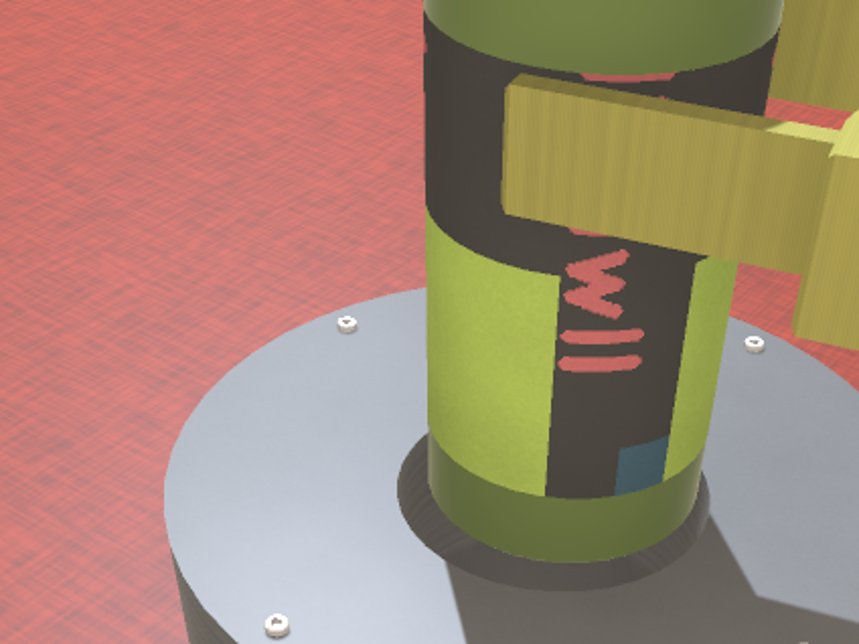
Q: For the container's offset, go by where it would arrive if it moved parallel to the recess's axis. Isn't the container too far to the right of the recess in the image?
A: Yes
